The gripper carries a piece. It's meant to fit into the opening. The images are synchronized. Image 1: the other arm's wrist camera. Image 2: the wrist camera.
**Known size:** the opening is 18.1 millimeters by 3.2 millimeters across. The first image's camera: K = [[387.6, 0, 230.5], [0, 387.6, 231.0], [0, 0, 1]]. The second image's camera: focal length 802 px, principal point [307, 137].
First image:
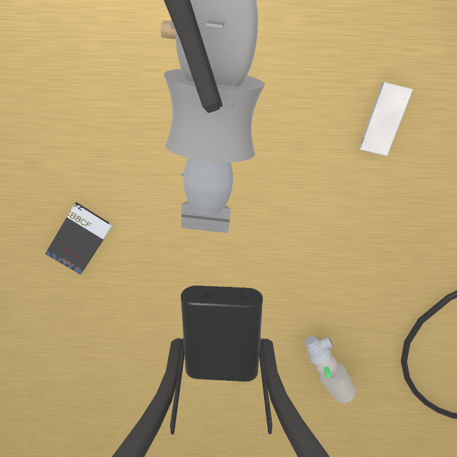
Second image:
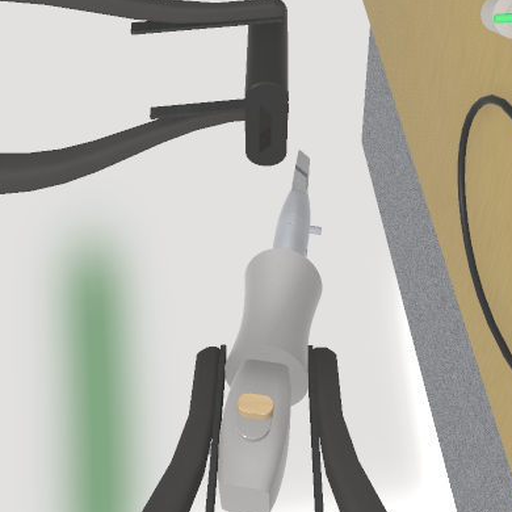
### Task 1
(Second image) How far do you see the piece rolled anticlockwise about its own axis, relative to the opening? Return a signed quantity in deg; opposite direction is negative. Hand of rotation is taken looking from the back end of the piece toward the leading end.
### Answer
0

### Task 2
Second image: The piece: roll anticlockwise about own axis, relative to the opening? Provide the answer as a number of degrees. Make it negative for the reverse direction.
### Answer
0

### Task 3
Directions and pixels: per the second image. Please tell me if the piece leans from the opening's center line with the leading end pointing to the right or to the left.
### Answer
right

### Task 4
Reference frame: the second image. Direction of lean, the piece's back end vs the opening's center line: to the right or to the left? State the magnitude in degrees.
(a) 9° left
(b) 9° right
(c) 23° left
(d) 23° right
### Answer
a

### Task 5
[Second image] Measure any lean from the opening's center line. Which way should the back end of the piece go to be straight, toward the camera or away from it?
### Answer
Toward the camera, by 5°.

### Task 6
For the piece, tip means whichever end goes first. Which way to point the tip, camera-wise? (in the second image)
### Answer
Away from the camera.

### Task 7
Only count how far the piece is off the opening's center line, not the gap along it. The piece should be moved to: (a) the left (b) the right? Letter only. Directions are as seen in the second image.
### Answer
a

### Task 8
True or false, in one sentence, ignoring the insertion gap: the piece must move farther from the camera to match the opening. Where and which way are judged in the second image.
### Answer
True, it must move farther from the camera.
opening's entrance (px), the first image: [224, 295]
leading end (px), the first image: [205, 228]
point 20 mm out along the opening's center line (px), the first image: [224, 249]
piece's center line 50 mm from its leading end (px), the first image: [213, 88]
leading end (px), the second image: [303, 171]
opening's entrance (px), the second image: [265, 129]
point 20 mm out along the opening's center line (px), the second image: [264, 184]
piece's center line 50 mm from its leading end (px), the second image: [268, 366]
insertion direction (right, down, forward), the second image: [-0.02, -0.69, 0.73]
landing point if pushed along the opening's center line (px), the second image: [301, 108]
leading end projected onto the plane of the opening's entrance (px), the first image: [206, 279]
